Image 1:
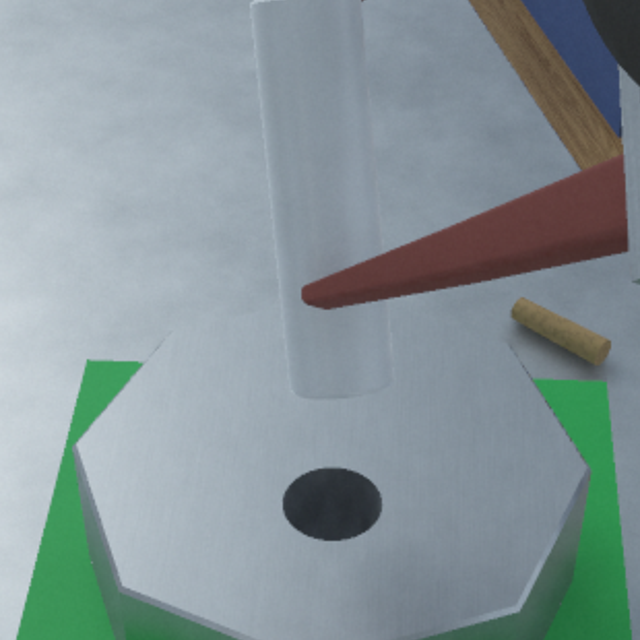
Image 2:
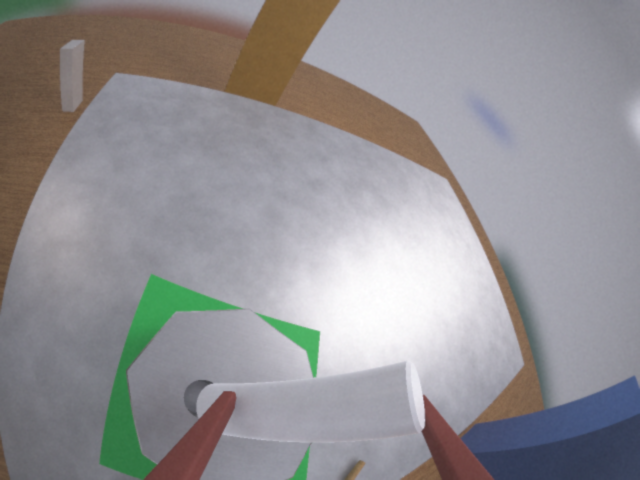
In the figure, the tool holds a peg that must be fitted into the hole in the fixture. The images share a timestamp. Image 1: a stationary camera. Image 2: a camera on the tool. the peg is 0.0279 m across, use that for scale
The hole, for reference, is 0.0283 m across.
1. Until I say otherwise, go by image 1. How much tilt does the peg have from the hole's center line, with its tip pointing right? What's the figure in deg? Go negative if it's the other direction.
6.0
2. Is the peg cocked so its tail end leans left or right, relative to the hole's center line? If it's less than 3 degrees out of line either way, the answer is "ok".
Left
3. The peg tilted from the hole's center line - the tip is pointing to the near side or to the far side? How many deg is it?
Near side, 32.1 degrees
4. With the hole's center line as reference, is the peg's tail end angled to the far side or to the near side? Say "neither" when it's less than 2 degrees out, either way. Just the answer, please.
Far side
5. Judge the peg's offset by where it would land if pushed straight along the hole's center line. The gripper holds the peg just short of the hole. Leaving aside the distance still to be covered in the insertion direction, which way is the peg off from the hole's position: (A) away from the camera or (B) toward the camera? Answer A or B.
A
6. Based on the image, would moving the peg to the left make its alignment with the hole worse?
No
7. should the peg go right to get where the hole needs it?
no
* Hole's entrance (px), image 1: (332, 503)
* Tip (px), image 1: (342, 389)
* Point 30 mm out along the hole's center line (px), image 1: (332, 427)
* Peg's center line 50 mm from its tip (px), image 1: (324, 199)
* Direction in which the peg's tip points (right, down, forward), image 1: [0.10, 0.97, 0.21]
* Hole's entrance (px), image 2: (204, 399)
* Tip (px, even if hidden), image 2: (215, 408)
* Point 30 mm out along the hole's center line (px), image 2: (209, 402)
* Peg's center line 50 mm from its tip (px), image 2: (294, 411)
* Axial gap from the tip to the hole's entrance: 42.2 mm
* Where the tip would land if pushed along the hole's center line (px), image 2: (206, 403)
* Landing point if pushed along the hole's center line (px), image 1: (341, 498)
